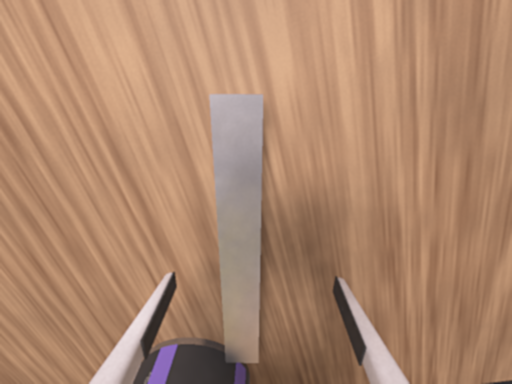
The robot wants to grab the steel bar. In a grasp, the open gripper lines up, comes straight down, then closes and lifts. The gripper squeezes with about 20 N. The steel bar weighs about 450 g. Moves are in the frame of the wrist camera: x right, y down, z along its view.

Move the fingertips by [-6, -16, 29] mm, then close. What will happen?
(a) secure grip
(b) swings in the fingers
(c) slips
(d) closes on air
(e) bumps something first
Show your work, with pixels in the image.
Open fingertips: [182, 231] and [306, 234]
Their height above the table: 4 mm
Way in: clear.
The fingers overlap it by 13 mm from their tips.
Width at the pads: 20 mm
Once gripped, the pads press on it head-on.
Weight: about 450 g
Center of mass: [241, 251], 10 mm horizontally from the middle of where it's gripped
The pads can hold that.
Answer: a

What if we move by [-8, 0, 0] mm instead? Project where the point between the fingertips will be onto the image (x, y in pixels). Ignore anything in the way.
[235, 281]

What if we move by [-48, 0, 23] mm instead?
[163, 265]

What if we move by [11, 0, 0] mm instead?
[280, 281]

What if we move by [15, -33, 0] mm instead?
[290, 204]
